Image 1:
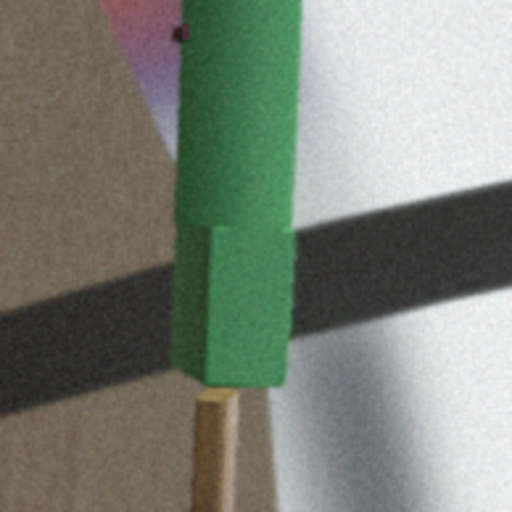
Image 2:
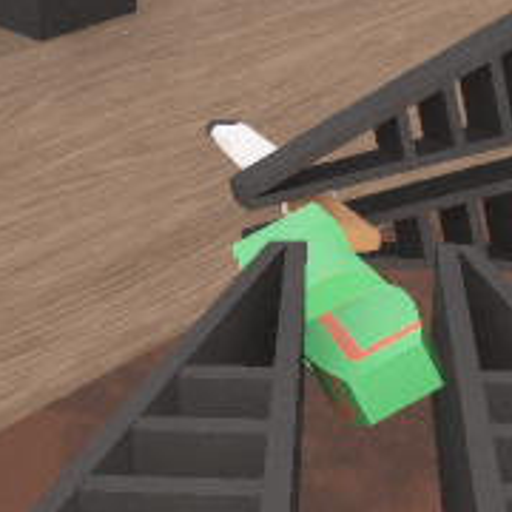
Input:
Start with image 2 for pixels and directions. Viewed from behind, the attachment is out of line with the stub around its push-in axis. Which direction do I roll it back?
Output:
Clockwise

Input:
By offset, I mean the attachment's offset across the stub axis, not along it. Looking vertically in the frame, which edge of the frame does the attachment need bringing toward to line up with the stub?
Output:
The top edge

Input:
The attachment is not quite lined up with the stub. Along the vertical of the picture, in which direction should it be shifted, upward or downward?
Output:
Upward

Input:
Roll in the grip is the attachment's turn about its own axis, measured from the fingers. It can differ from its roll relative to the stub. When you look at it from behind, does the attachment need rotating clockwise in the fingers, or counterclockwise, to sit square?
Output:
clockwise

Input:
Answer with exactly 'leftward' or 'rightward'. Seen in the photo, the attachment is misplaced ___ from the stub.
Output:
leftward

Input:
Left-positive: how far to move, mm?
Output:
-7.2 mm

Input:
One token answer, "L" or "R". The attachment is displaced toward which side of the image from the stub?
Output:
L
